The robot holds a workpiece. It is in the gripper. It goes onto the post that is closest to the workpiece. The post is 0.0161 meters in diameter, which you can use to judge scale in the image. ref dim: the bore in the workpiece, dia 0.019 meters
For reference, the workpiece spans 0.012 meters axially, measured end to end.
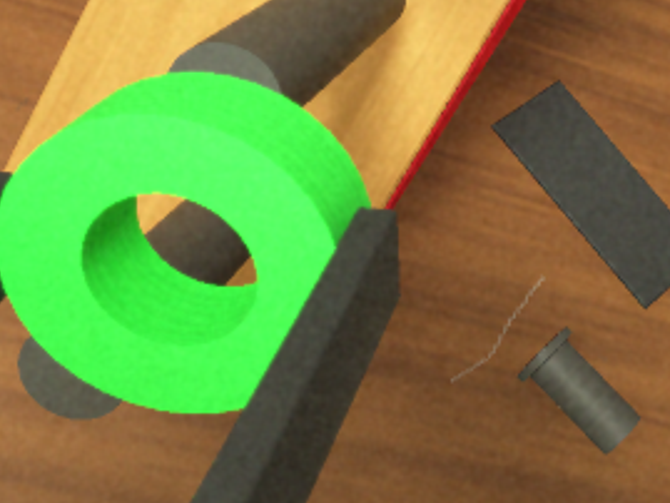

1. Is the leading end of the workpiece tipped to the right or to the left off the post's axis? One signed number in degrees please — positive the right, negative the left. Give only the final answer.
0.6
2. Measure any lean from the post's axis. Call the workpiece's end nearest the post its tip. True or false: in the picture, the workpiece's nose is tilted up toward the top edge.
True
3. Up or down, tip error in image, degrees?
Up 4.0°
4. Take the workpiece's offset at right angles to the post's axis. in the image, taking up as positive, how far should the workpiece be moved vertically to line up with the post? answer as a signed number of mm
+7.0 mm
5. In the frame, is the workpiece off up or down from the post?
down
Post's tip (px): (223, 99)
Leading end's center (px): (217, 217)
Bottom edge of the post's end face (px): (230, 154)
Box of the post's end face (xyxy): [163, 42, 282, 153]
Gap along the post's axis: 23.1 mm
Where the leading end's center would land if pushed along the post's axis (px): (289, 147)
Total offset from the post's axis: 10.9 mm
